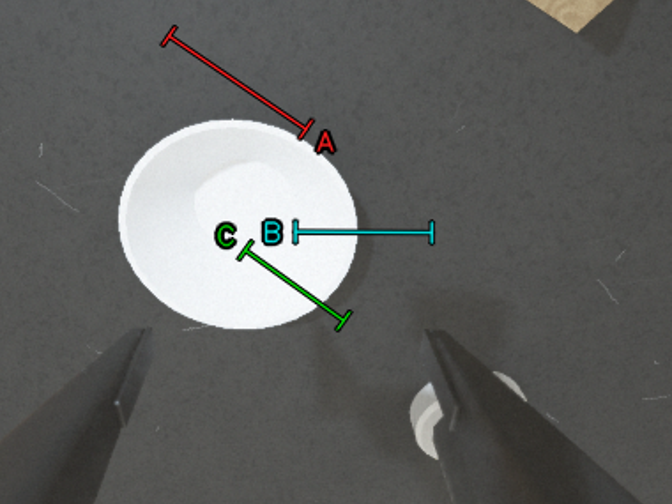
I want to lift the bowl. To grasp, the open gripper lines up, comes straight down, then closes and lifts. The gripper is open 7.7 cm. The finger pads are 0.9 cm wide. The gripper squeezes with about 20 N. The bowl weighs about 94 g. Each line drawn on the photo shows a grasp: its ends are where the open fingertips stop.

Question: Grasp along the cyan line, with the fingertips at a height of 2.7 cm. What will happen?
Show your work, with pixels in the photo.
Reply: Open fingertips: (295, 231) and (431, 232)
Way in: clear.
The fingers overlap it by 1.4 cm from their tips.
Width at the pads: 1.3 cm
Once gripped, the pads press on it about 20° from head-on.
Weight: about 94 g
Center of mass: (242, 218), 5.6 cm horizontally from the middle of where it's gripped
That's more twist than the pads can resist.
Answer: It swings in the fingers, since they grip too far from its center of mass.
